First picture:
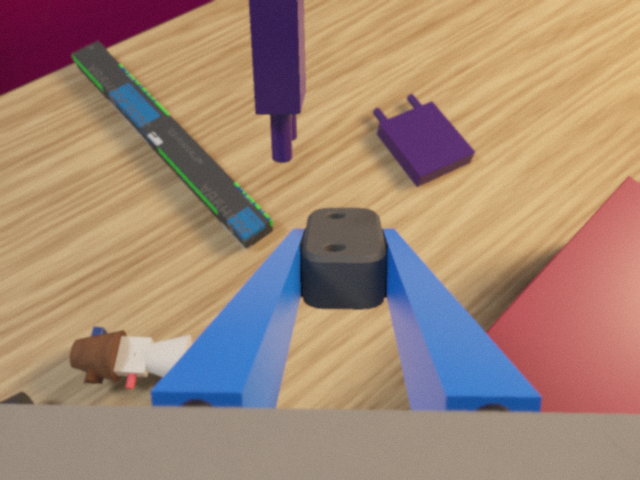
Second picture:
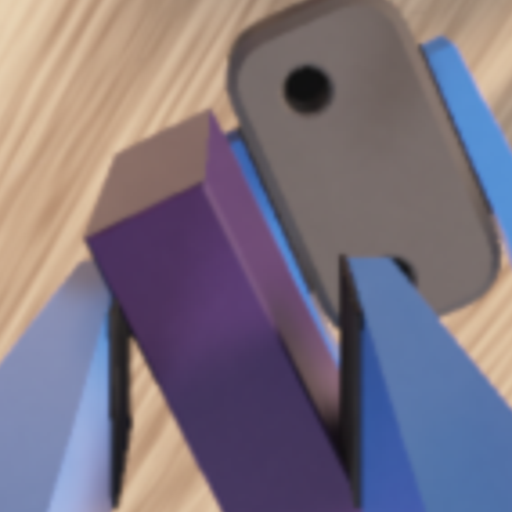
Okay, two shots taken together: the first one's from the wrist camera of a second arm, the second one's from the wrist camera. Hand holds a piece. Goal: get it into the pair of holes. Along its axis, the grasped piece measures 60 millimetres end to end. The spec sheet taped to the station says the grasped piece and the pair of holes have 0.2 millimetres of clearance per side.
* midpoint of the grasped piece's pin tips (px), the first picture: (285, 149)
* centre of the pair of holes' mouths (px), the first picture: (335, 229)
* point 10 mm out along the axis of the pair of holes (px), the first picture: (334, 198)
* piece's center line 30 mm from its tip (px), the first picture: (281, 38)
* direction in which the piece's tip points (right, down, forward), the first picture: [0.01, 0.92, 0.38]
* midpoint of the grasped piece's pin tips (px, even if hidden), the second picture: (245, 272)
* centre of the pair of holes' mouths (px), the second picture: (349, 186)
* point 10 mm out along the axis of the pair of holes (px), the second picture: (353, 200)
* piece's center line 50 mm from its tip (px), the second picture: (249, 393)
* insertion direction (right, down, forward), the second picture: [0.03, -0.21, 0.98]
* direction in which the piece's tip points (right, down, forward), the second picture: [0.03, -0.21, 0.98]
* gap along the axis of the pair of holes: 24.7 mm
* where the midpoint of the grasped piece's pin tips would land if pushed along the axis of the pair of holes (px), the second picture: (243, 230)
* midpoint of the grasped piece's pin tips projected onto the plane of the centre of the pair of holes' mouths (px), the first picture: (288, 229)
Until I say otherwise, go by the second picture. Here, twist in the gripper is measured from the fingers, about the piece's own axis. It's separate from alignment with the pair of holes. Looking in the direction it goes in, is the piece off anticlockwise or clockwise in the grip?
anticlockwise
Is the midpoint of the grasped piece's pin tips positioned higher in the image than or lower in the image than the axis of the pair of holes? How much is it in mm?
lower, 5.6 mm
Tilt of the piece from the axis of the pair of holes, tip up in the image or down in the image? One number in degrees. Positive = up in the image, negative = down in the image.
0
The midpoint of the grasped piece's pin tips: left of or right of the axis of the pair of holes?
left
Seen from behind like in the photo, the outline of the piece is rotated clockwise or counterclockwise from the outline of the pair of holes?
counterclockwise
